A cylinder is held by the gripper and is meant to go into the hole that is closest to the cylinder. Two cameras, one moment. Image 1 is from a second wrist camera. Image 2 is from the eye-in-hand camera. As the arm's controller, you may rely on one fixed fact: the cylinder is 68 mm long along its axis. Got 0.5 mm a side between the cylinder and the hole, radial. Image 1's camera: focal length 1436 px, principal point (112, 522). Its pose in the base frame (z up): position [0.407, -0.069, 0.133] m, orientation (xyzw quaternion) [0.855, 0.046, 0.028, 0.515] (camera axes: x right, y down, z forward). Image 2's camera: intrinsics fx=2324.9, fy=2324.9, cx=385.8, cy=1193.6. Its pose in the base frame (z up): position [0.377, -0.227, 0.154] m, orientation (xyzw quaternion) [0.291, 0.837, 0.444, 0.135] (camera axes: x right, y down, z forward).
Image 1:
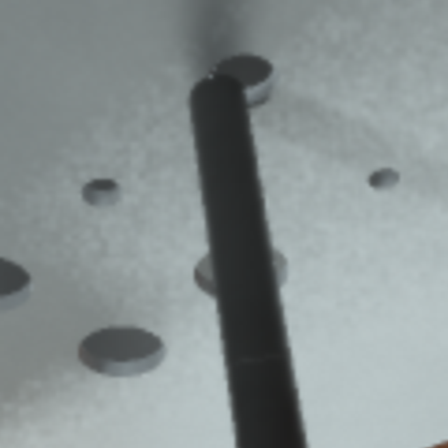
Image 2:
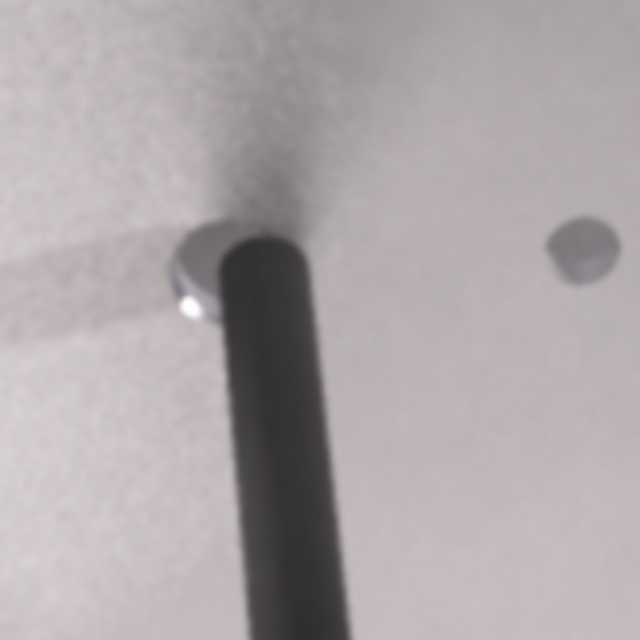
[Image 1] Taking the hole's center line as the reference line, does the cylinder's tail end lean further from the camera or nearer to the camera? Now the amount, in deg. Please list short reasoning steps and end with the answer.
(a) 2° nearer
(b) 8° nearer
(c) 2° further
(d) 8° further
If it were straight, the cylinder would be seen about 46° from end-on
It's seen about 38° from end-on
Its tail end leans 46 - 38 = 8° nearer to the camera, so its tip points further from the camera
Answer: b
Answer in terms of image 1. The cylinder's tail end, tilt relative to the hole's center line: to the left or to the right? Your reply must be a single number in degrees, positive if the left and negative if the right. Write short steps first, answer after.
Tip at (216, 96)
30 mm back along its center line: (253, 330)
If it were straight, that would be at (229, 365)
The difference has a component of 26.2 px to the right
At about 12.3 px/mm, that's 26.2 / 12.3 = 2.1 mm
Its tail end leans asin(2.1 / 30) = 4° that way, so its tip points to the left
Answer: -4
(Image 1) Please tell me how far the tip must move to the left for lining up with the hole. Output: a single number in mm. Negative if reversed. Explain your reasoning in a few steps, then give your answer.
Tip at (216, 96), hole at (242, 82)
Gap along the axis ≈ 1.9 mm
Pushed straight in, it lands at (216, 80)
Its miss has a component of 26.4 px to the left
Scale that way ≈ 10.76 px/mm
Offset = 26.4 / 10.76 = 2.5 mm
Answer: -2.5
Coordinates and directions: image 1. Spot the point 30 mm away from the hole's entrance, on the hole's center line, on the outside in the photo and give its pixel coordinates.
(257, 348)
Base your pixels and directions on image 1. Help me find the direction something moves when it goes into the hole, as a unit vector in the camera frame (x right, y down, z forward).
[0.00, -0.88, 0.47]
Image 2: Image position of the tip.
(263, 269)
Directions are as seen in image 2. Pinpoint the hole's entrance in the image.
(230, 274)
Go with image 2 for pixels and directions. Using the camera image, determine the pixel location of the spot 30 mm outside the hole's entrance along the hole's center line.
(226, 629)
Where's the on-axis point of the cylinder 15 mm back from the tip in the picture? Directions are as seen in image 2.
(283, 469)
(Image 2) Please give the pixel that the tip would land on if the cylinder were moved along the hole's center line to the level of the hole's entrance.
(263, 249)
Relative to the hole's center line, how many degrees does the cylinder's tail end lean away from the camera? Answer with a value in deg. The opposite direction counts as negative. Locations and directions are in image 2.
8
